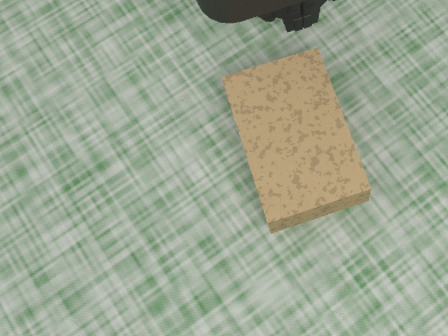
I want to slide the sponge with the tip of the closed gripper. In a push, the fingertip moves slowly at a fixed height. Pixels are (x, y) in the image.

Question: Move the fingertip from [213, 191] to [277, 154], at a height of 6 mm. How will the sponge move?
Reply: It slides along with almost no turn.
